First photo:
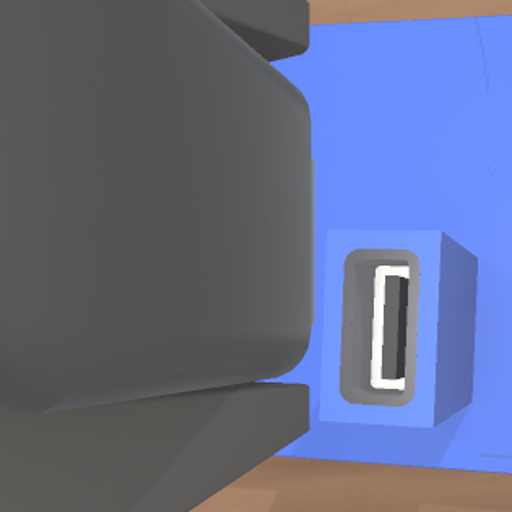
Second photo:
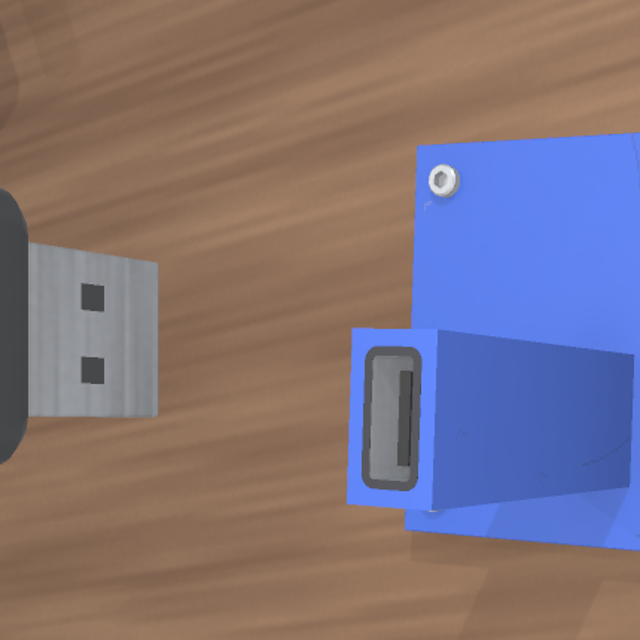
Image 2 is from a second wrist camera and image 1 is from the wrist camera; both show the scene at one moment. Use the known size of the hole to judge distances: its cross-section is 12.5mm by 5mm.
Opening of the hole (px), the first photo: (379, 327)
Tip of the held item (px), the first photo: (284, 242)
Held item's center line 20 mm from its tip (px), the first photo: (201, 217)
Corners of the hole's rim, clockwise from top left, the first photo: (354, 259), (409, 260), (404, 396), (349, 393)
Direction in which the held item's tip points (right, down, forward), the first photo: [0.34, 0.00, 0.94]
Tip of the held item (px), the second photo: (139, 340)
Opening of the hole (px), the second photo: (391, 418)
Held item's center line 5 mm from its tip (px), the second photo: (79, 335)
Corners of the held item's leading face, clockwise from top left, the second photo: (118, 265), (160, 262), (160, 417), (118, 417)
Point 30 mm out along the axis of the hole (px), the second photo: (123, 416)
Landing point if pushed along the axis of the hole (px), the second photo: (369, 359)
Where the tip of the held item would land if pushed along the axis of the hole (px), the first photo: (349, 262)
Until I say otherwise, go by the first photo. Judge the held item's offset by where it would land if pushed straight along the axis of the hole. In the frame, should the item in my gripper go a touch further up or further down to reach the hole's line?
down
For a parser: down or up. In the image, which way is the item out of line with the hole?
up
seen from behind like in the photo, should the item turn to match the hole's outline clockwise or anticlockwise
clockwise
